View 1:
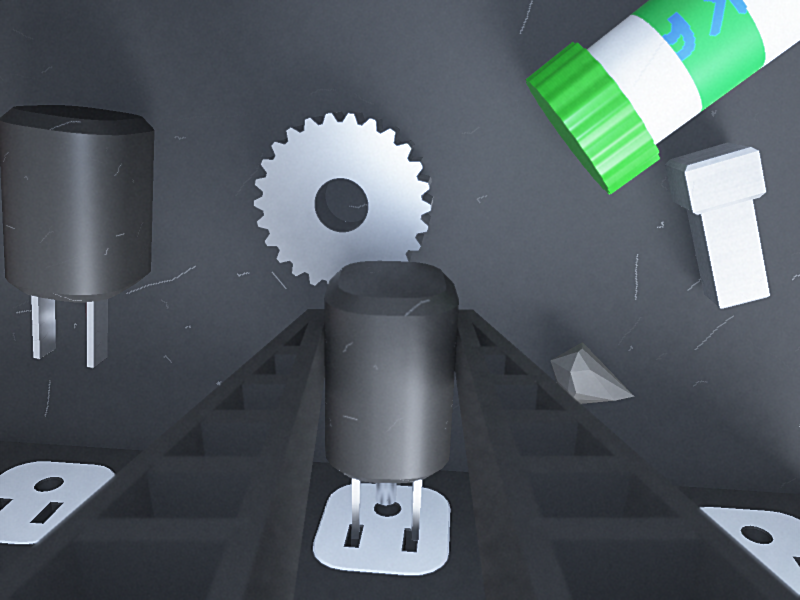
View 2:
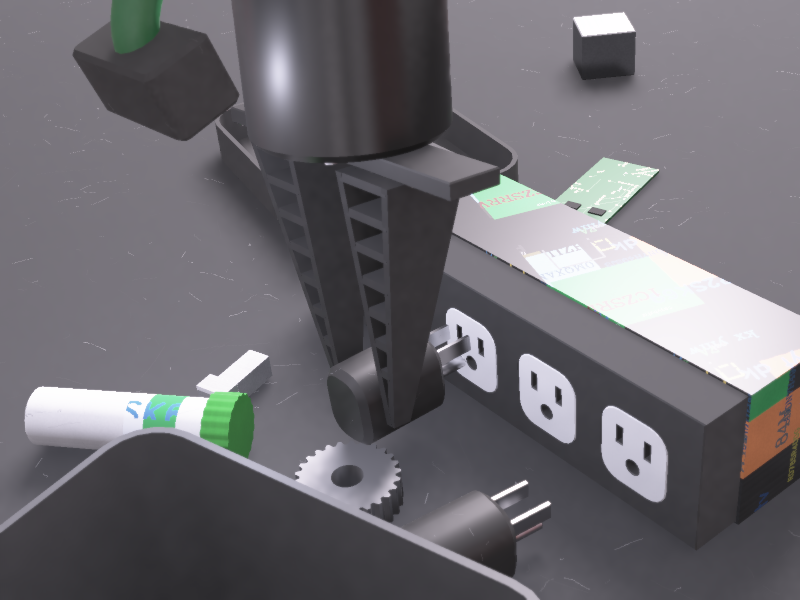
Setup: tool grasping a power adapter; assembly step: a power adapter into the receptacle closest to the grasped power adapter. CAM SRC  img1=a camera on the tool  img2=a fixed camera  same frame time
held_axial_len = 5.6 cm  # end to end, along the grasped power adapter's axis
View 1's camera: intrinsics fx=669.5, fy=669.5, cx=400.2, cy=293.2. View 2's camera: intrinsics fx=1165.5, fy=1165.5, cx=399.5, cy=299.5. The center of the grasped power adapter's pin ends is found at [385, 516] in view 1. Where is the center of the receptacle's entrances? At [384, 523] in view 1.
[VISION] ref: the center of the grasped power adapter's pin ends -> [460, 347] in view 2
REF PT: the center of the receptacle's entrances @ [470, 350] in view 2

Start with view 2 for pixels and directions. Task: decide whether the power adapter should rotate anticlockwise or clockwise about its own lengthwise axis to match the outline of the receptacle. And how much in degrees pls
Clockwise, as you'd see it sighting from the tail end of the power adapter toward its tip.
clockwise, 6.0 deg
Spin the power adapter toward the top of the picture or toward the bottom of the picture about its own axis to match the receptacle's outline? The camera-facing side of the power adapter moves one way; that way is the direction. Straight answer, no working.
down
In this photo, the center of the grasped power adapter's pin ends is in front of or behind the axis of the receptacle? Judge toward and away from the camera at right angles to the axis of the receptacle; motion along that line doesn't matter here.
in front
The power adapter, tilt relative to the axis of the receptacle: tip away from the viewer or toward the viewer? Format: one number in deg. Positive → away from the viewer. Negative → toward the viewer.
-0.1
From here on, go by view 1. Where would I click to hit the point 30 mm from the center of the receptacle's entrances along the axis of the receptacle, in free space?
[386, 405]
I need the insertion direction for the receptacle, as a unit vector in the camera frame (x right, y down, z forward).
[-0.02, 0.96, 0.29]
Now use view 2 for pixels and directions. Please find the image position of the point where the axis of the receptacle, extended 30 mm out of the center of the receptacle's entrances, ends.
[411, 383]
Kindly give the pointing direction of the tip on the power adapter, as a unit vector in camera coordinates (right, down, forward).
[0.79, -0.38, 0.47]
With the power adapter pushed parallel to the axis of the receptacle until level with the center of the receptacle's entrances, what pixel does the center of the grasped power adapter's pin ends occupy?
[469, 342]
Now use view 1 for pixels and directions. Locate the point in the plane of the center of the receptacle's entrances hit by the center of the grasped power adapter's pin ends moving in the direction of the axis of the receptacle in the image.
[385, 533]
